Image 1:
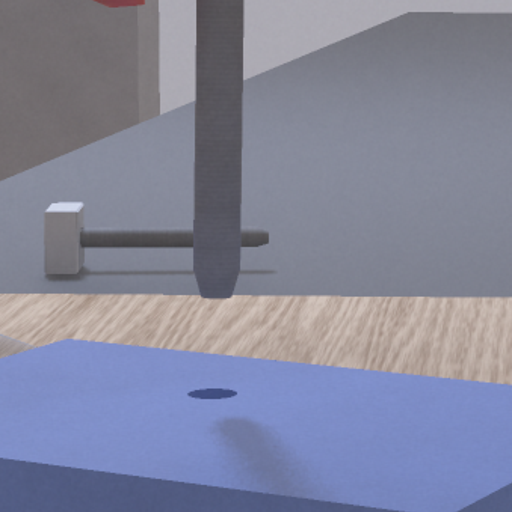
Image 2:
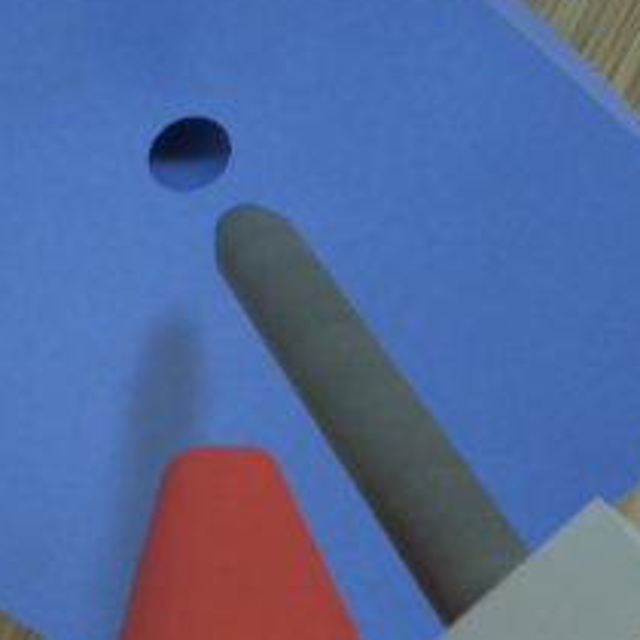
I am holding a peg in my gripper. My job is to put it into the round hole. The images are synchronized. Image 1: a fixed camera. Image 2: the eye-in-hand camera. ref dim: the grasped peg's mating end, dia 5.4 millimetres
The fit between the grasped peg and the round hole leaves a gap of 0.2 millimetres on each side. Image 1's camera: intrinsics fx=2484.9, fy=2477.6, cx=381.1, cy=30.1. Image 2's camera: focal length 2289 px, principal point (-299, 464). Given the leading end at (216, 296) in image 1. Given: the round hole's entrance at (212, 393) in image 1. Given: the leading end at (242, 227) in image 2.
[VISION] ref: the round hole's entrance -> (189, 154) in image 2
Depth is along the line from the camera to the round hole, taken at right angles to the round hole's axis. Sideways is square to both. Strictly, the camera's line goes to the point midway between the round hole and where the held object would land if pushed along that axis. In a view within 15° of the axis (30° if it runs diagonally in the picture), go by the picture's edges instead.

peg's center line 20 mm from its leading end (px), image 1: (218, 123)
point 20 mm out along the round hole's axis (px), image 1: (211, 221)
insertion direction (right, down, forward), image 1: [0.00, 1.00, 0.07]
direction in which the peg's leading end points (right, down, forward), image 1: [-0.02, 1.00, 0.03]
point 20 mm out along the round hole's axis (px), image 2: (270, 298)
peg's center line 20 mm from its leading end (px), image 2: (346, 380)
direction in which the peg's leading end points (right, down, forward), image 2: [-0.09, -0.52, 0.85]
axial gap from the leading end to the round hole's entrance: 11 mm
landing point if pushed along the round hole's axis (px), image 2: (198, 151)
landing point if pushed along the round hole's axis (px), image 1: (217, 393)
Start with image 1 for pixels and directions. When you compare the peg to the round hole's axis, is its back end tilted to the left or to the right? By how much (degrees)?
1° right
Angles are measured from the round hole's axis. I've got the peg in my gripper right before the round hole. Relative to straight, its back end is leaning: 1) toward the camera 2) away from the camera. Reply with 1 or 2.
2
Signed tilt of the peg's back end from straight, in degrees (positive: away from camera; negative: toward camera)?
+2°
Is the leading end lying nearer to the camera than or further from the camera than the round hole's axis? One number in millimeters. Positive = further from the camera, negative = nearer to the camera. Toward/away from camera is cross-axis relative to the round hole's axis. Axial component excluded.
0
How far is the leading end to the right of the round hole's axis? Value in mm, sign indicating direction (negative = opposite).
1
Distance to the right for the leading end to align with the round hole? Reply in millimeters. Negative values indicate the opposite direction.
-1
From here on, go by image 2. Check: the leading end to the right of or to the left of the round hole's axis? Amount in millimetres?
1 mm right
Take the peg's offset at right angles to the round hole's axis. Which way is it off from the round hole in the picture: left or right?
Right
